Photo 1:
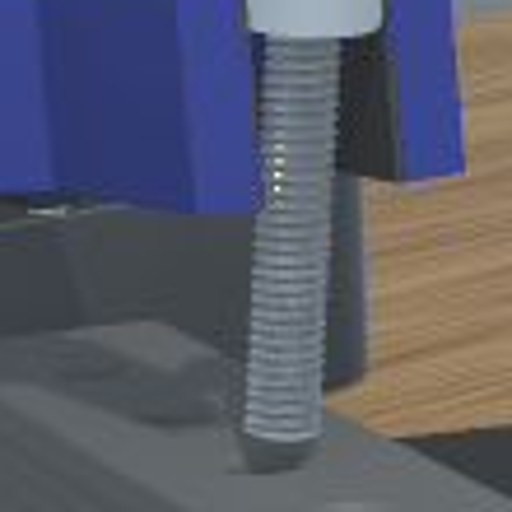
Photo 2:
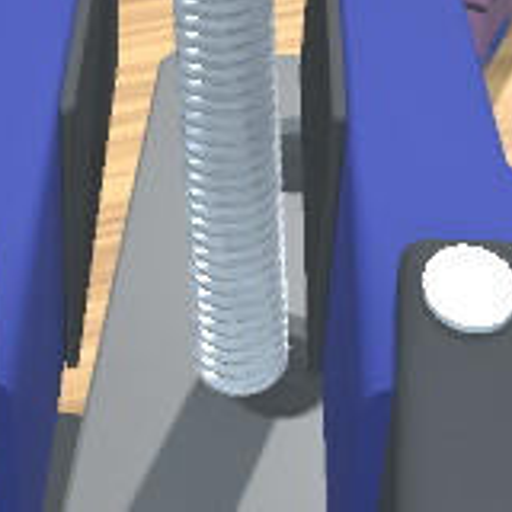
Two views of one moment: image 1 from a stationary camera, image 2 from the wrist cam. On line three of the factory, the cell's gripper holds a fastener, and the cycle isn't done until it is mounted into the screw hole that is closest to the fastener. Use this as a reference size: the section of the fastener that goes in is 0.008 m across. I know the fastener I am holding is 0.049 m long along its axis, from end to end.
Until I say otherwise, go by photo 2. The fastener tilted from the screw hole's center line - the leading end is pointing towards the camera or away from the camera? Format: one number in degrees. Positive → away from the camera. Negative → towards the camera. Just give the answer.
-4.9
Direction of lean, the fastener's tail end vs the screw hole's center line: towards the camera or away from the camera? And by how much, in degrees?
away, 4.9°
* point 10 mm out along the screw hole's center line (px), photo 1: (257, 366)
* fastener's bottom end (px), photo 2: (242, 359)
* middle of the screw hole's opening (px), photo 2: (280, 364)
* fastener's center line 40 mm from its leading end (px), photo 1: (302, 48)
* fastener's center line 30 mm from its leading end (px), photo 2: (226, 58)
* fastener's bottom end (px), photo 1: (281, 431)
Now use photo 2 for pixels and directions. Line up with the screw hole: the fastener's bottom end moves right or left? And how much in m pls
right, 0.003 m
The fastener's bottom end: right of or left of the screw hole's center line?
left
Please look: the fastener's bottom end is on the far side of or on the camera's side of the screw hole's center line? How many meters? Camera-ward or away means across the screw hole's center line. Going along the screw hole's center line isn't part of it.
camera's side, 0.002 m
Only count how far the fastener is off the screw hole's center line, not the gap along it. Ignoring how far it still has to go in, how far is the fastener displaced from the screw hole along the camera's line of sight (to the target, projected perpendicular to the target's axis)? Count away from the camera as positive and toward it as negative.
-2 mm
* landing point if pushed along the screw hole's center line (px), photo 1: (282, 454)
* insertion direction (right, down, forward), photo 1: [0.05, 0.98, 0.19]
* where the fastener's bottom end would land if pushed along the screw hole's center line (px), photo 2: (242, 380)
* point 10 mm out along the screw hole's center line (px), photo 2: (282, 280)
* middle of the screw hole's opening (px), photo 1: (261, 462)
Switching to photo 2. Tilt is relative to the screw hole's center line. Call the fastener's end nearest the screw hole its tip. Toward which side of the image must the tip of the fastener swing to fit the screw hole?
Left
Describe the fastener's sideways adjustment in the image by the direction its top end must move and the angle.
Right, 3.0°
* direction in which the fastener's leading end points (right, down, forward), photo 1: [-0.04, 0.97, 0.25]
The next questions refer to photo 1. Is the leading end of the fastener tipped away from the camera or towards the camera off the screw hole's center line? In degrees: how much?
away, 3.2°
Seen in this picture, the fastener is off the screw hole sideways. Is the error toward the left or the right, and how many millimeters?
Toward the right, 2 mm
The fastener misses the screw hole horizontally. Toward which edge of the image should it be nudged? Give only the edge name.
left
